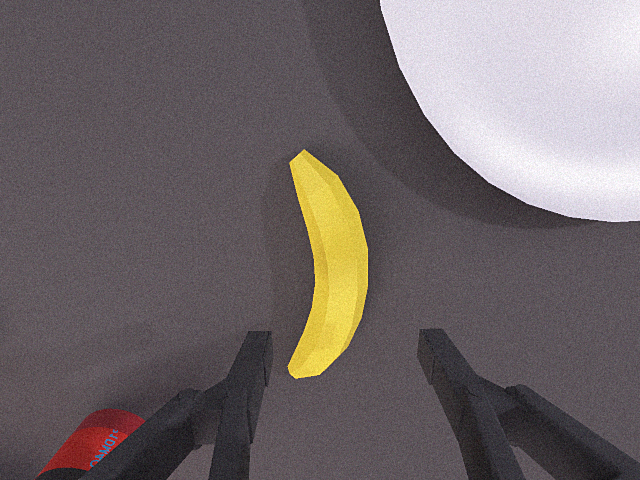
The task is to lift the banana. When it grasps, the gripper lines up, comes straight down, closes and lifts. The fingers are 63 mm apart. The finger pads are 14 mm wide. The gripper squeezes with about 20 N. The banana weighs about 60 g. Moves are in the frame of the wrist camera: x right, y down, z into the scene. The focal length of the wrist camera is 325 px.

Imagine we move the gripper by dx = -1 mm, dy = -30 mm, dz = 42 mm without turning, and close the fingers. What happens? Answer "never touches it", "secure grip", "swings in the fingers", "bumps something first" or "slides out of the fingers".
secure grip

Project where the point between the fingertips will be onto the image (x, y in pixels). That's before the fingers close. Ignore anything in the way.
(337, 266)
